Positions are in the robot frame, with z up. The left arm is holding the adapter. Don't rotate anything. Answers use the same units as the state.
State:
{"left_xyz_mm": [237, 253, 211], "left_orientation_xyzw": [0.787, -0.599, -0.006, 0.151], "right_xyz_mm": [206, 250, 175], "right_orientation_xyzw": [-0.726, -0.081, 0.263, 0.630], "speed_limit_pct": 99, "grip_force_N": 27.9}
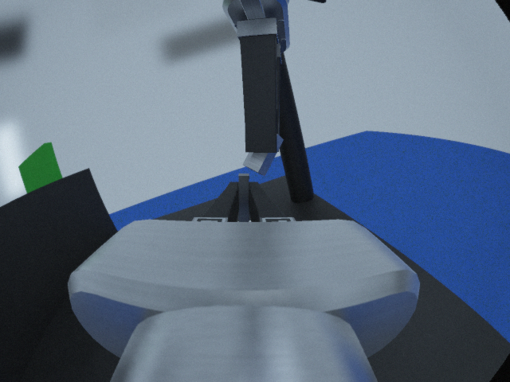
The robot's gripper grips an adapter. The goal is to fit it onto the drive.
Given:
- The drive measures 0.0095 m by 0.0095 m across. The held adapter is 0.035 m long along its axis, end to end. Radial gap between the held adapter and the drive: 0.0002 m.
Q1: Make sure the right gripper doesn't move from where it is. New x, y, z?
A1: [206, 250, 175]
